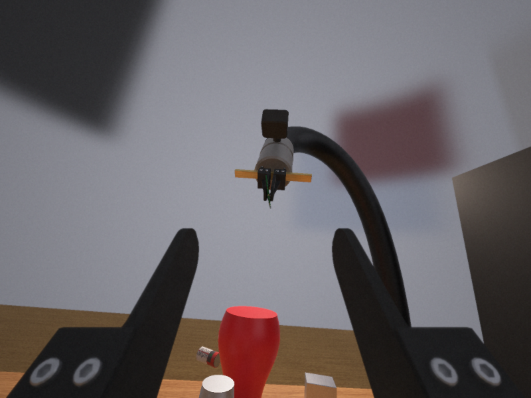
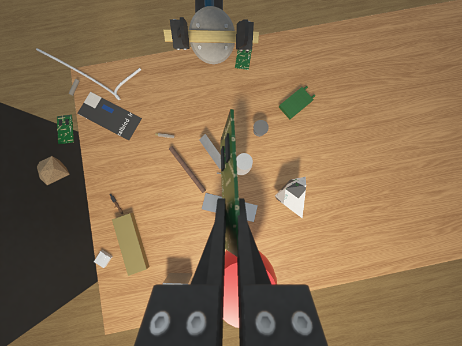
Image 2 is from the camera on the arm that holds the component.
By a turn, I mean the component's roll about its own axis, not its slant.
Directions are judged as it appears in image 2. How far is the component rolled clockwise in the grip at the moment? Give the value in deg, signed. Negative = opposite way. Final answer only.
12

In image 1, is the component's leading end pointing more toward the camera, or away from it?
toward
